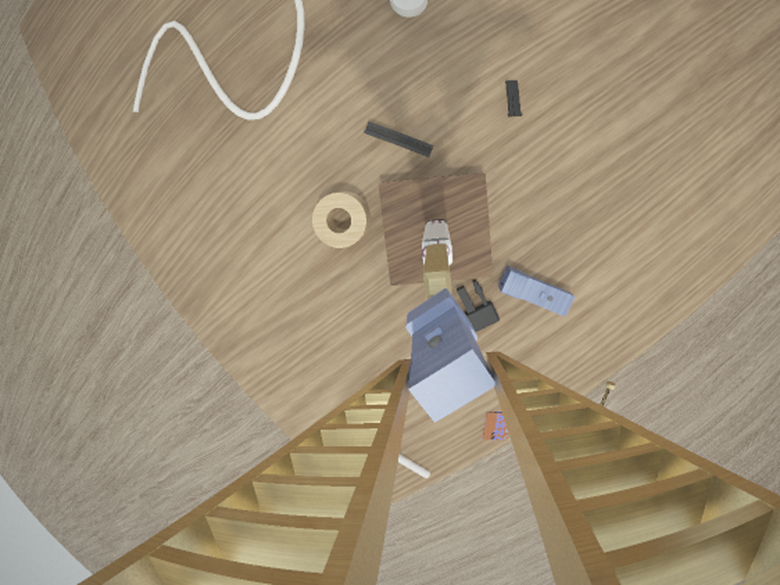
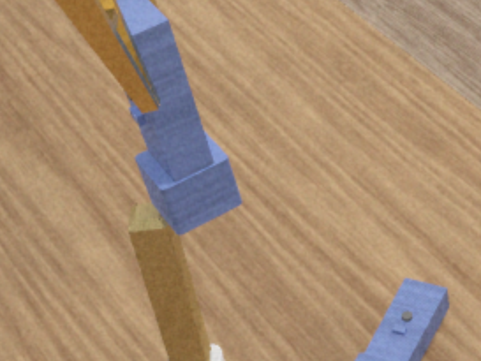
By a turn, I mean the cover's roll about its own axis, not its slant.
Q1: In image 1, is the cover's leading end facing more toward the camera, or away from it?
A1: away
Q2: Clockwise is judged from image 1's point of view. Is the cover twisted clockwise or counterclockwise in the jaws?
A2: counterclockwise
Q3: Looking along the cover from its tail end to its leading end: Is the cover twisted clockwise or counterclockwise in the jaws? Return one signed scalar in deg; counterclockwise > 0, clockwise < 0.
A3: +29
